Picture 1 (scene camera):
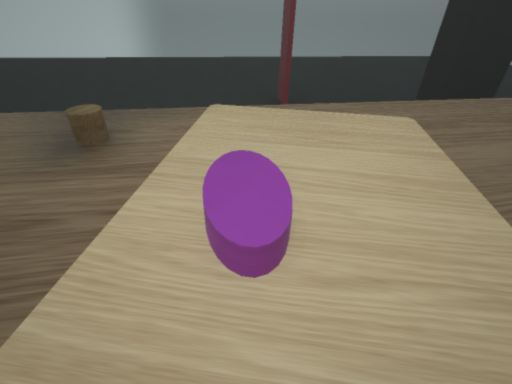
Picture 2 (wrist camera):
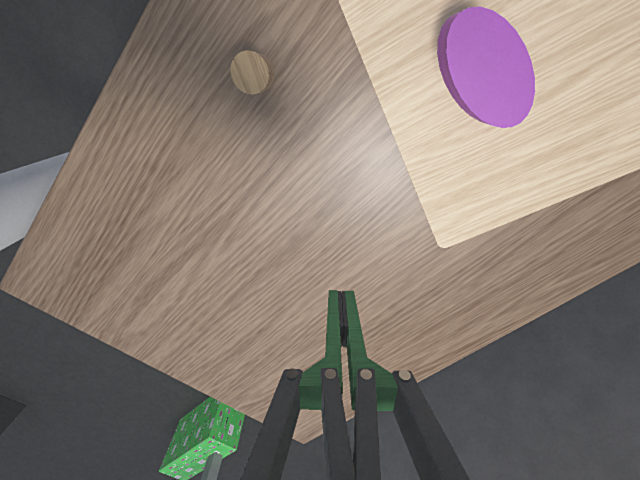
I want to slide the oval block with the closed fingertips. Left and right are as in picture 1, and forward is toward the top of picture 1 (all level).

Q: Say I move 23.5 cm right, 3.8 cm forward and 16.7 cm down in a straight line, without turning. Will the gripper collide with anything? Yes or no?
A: No
